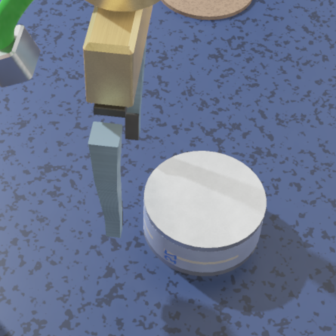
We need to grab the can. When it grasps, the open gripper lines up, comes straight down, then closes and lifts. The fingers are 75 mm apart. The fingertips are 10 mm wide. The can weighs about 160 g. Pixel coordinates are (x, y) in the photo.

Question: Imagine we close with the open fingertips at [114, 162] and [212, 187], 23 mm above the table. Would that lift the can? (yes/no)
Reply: no
